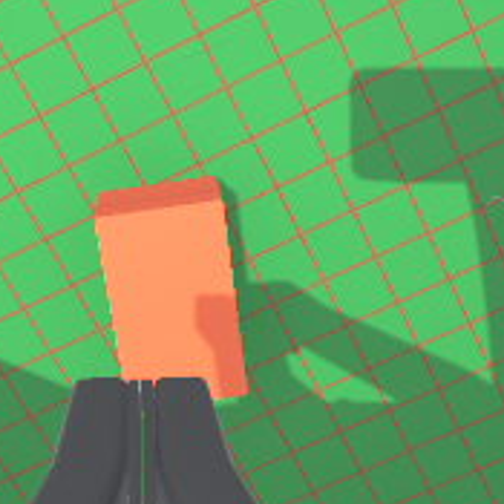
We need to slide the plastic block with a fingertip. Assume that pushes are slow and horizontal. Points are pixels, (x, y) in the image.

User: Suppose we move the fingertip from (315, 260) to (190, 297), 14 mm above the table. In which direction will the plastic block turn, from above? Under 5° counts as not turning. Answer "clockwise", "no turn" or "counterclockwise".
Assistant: no turn

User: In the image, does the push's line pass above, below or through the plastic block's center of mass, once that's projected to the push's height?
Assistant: Through it

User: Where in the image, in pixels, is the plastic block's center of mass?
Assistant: (172, 292)

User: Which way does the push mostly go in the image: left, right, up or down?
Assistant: left
